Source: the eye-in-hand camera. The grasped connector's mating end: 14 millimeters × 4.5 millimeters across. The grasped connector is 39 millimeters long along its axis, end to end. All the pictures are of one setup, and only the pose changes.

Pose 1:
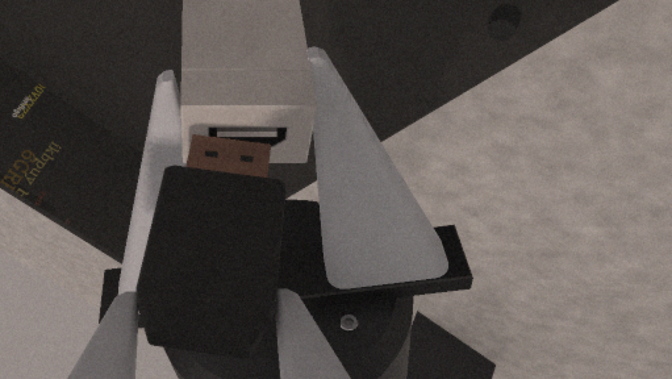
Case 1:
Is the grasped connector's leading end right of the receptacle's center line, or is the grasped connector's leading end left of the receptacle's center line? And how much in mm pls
3.0 mm left
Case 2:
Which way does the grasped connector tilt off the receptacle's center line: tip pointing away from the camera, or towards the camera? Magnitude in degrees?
2° towards
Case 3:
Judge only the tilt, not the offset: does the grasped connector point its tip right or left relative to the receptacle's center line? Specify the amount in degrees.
9° right
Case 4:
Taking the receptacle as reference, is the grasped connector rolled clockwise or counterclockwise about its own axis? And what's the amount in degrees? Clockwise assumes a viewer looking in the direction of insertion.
2° clockwise
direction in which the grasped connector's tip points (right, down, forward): [0.13, -0.81, 0.58]
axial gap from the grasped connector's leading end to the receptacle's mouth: 4.0 mm

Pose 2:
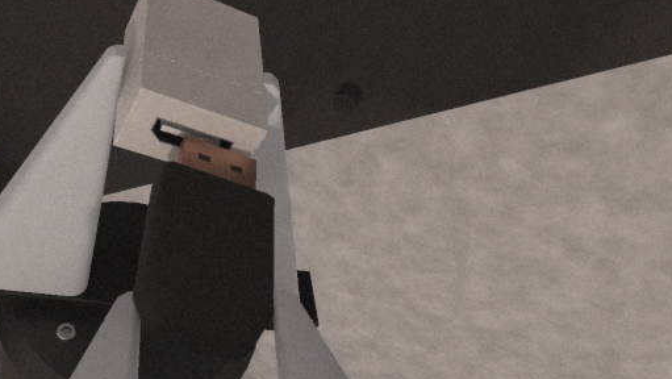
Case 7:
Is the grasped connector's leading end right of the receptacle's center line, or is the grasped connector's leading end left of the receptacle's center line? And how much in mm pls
4.7 mm right
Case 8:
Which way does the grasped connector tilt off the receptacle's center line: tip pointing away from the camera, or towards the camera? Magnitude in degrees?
2° away
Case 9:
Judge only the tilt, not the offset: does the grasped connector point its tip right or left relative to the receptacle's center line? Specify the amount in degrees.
5° right
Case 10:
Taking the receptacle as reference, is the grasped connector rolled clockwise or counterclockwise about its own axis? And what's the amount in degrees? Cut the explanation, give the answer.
2° counterclockwise
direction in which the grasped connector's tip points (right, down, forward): [0.05, -0.77, 0.64]
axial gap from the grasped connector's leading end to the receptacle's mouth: 0.8 mm
